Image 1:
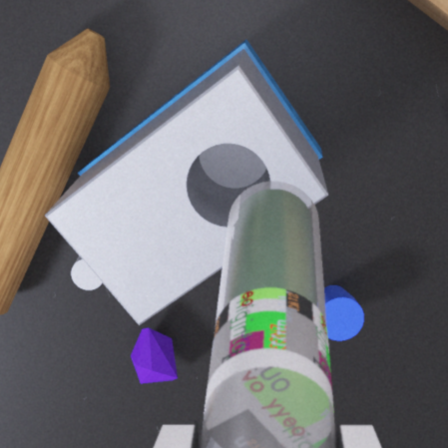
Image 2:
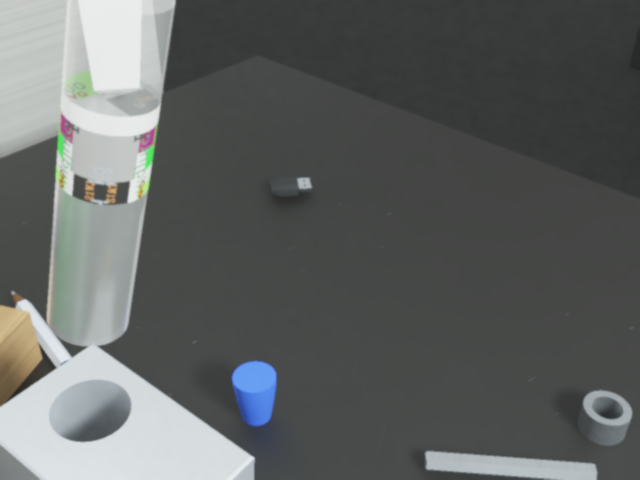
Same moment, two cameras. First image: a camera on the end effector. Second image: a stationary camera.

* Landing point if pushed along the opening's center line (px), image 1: (272, 196)
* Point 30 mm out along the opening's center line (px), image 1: (224, 210)
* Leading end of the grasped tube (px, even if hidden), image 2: (88, 320)
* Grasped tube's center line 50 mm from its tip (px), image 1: (271, 310)
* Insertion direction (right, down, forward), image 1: [0.02, -0.43, 0.90]
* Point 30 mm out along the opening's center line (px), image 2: (80, 352)
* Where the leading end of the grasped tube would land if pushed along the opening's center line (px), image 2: (97, 377)
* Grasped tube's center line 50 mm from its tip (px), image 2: (100, 207)
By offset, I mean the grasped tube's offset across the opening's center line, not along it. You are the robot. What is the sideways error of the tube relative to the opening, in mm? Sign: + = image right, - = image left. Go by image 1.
+15 mm
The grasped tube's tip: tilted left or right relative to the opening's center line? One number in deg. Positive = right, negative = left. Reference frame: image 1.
+1
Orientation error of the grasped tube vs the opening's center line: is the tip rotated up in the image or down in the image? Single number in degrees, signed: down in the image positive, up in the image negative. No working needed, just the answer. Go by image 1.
-11
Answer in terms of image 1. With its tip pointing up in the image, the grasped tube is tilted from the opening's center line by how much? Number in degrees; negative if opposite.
+11
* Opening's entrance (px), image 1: (228, 186)
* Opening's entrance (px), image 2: (90, 409)
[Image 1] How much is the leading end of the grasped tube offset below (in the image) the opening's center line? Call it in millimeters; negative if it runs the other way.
+3
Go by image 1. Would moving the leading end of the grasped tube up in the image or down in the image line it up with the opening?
Up
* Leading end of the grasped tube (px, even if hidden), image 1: (273, 221)
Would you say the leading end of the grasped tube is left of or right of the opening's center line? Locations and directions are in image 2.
Right
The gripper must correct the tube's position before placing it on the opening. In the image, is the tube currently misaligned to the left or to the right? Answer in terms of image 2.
To the right
